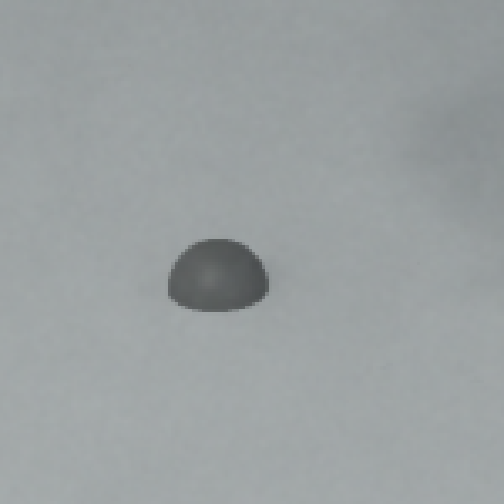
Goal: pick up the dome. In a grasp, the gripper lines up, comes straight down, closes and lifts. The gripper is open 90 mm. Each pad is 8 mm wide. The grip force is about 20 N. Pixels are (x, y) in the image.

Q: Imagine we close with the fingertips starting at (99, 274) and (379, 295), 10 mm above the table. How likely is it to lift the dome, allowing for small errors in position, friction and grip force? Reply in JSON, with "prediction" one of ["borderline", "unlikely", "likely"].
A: {"prediction": "unlikely"}
